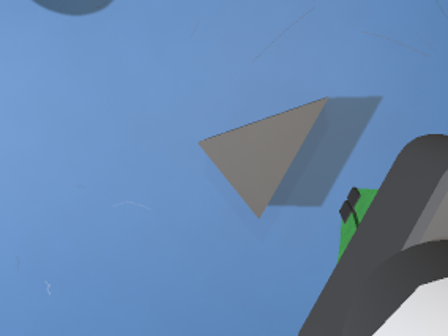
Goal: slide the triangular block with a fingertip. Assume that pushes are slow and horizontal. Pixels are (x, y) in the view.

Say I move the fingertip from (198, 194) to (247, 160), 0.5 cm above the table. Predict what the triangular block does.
It slides along with almost no turn.
